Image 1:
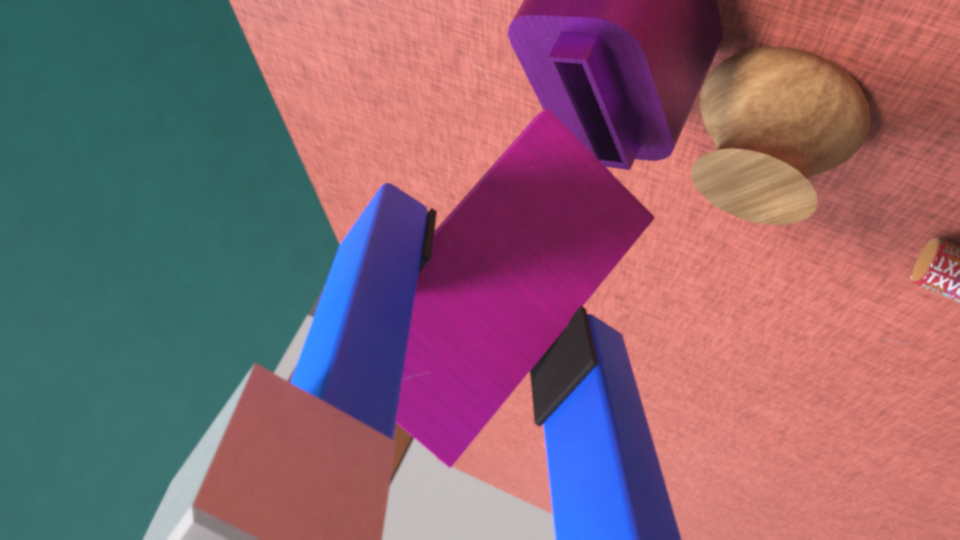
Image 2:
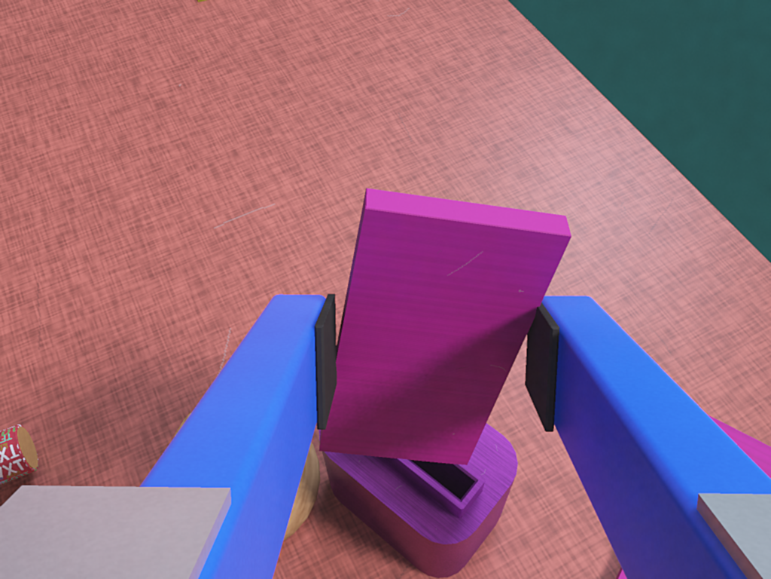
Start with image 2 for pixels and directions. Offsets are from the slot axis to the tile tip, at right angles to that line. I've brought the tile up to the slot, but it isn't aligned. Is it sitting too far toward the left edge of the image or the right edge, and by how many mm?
The left edge, 5.3 mm
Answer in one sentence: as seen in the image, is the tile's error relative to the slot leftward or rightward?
Its error is leftward.
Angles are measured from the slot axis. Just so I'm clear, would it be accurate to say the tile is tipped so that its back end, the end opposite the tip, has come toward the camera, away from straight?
No
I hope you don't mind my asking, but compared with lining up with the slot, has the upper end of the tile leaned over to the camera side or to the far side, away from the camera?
Far side
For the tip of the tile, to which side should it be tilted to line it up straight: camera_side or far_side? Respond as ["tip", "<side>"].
["tip", "far_side"]
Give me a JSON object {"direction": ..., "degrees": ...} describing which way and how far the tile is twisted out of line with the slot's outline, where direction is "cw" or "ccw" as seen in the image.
{"direction": "ccw", "degrees": 39}
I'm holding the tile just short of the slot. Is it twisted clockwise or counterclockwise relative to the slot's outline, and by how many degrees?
Counterclockwise, 39 degrees.
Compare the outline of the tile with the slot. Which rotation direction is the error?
Counterclockwise
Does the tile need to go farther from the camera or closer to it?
Farther from the camera, by 7.1 mm.
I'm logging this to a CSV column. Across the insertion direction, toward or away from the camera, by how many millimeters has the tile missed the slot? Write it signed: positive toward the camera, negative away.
7.1
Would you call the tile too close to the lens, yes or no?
Yes
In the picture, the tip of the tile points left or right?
left
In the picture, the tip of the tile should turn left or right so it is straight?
right
